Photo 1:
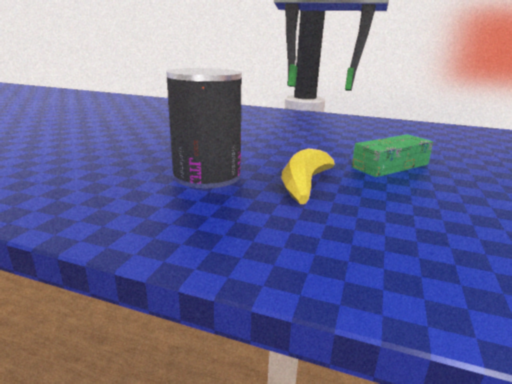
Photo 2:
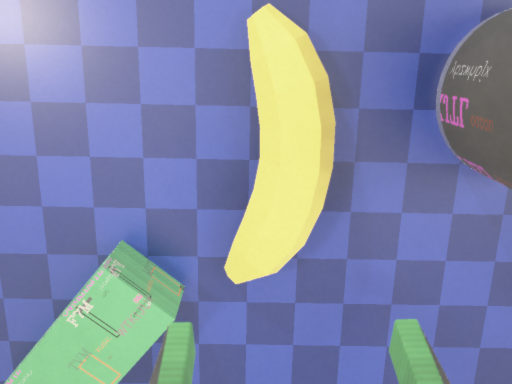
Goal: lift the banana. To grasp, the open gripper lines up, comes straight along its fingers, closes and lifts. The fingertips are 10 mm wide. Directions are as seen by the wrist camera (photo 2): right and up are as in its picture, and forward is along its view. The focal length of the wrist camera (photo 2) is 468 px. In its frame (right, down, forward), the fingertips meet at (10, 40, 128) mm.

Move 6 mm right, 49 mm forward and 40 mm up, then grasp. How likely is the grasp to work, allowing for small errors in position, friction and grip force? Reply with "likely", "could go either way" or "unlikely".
unlikely

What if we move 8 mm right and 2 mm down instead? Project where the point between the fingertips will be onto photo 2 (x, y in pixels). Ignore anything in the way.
(323, 344)

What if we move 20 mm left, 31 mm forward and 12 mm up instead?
(225, 273)
